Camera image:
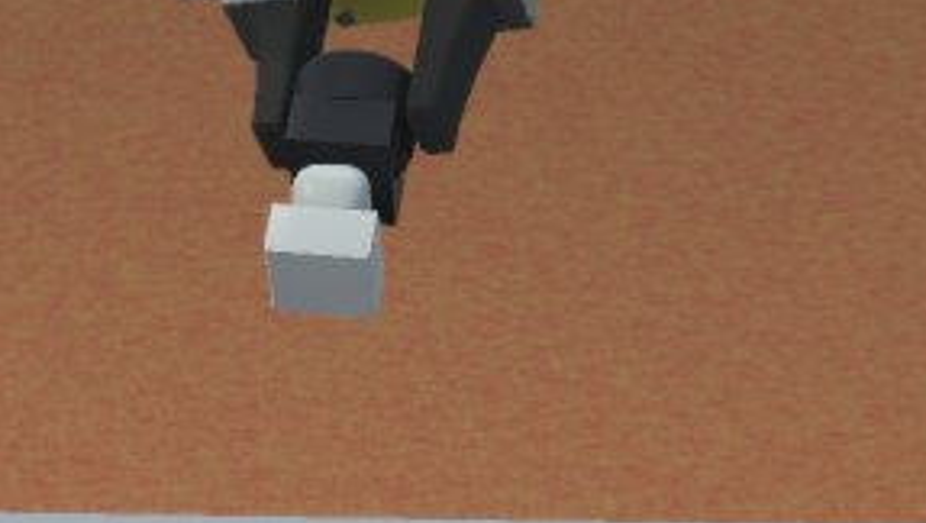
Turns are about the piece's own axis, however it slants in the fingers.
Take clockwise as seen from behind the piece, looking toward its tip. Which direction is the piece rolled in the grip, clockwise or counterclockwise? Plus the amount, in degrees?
13.9° counterclockwise
